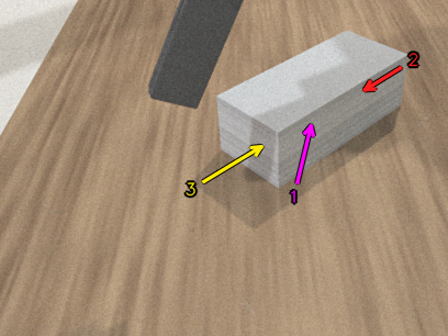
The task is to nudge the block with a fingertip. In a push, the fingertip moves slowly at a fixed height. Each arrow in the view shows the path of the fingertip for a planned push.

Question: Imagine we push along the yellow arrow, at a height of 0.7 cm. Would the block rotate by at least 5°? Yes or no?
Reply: No
